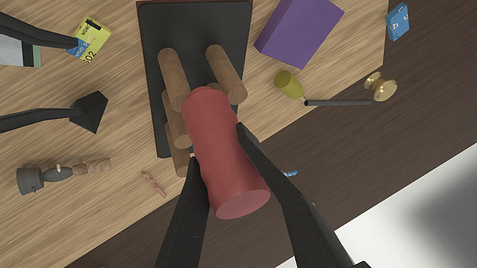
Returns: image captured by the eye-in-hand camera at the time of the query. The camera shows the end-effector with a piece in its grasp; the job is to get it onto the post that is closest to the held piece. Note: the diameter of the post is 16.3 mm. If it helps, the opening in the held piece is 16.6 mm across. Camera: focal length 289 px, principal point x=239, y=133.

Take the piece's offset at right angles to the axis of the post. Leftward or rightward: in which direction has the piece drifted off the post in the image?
Rightward
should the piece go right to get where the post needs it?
no
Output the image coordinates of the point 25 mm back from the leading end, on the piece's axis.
x=212, y=124
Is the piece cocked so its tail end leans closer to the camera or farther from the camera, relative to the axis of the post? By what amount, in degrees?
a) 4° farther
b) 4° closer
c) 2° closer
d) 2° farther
a
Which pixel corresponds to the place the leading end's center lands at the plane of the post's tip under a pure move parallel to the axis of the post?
x=201, y=96
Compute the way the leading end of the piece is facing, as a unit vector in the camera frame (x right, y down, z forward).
[-0.34, -0.75, 0.56]
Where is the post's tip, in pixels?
x=183, y=103
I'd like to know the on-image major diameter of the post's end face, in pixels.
24
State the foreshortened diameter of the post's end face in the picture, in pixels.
18
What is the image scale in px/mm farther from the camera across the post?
1.1
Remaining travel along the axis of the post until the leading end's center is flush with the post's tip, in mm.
0.9 mm
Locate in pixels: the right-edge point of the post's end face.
x=194, y=99
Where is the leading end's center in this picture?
x=201, y=97
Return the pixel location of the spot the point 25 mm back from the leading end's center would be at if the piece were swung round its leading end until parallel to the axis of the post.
x=211, y=122
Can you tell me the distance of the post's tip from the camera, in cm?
20.4 cm
